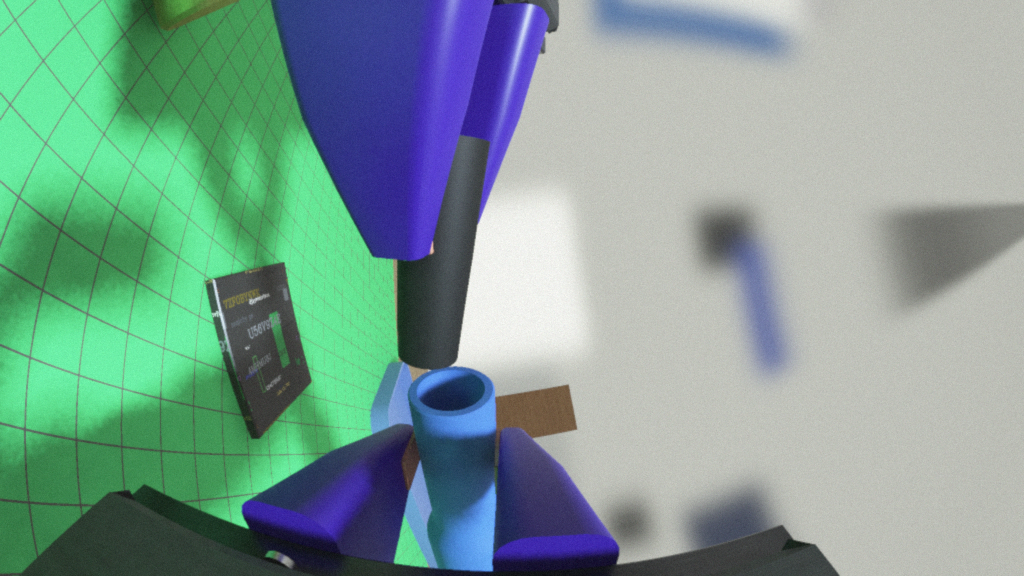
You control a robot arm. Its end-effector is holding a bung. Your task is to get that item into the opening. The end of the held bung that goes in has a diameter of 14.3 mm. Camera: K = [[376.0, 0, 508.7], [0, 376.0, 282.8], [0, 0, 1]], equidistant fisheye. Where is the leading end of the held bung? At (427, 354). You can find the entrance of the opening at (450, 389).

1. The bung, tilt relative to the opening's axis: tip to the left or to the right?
left
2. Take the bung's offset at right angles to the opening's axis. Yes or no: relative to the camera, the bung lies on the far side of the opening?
Yes
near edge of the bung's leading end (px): (428, 369)
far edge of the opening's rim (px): (448, 370)
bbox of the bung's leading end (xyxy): [398, 340, 457, 369]
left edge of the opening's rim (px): (416, 392)
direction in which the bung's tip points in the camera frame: [-0.14, 0.95, 0.28]
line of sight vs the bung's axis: 61°
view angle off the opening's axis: 53°
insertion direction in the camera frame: [0.00, 0.93, 0.36]
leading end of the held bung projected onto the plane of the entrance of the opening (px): (431, 384)
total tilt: 9°
